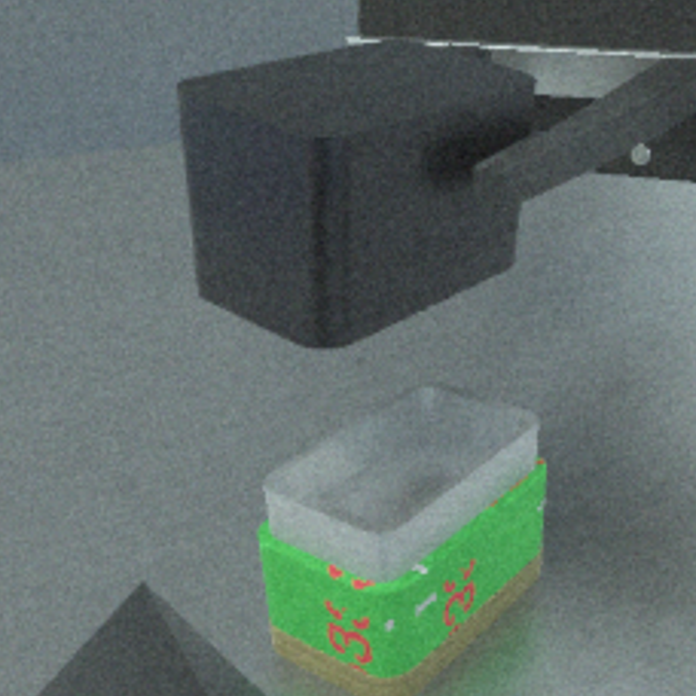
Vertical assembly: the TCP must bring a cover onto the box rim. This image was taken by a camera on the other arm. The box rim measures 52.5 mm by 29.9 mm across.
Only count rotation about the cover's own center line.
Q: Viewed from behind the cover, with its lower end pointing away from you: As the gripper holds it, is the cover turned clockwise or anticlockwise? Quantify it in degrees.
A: Clockwise, 12 deg
